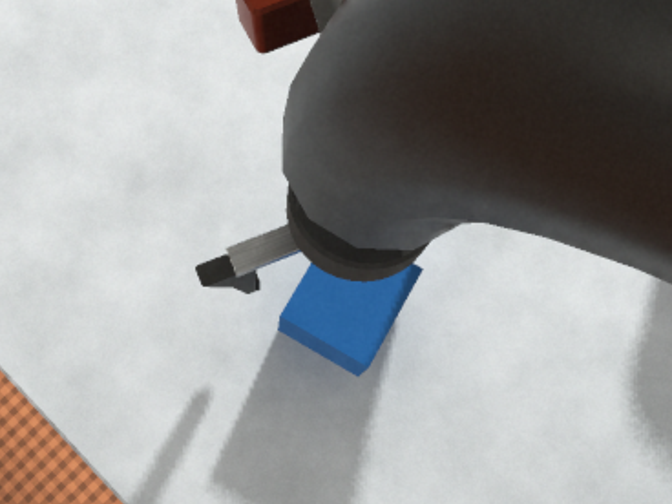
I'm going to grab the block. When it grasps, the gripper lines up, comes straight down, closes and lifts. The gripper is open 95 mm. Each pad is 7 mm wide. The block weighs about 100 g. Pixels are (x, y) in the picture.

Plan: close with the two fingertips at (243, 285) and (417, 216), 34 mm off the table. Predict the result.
It slips out as the fingers close.
